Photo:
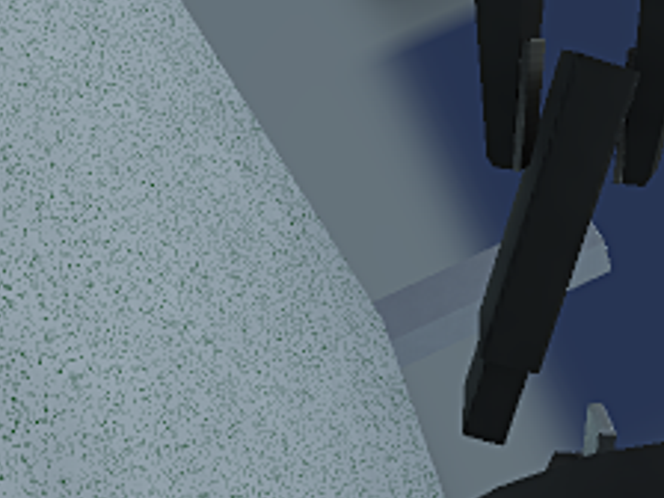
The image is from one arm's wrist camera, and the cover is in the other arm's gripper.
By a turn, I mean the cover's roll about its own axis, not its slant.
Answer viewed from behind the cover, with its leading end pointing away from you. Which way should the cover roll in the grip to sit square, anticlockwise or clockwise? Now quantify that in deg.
clockwise, 18 deg
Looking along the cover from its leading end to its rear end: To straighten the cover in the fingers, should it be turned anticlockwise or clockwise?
anticlockwise
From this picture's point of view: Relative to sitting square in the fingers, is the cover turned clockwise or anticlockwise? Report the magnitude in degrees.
anticlockwise, 18 deg
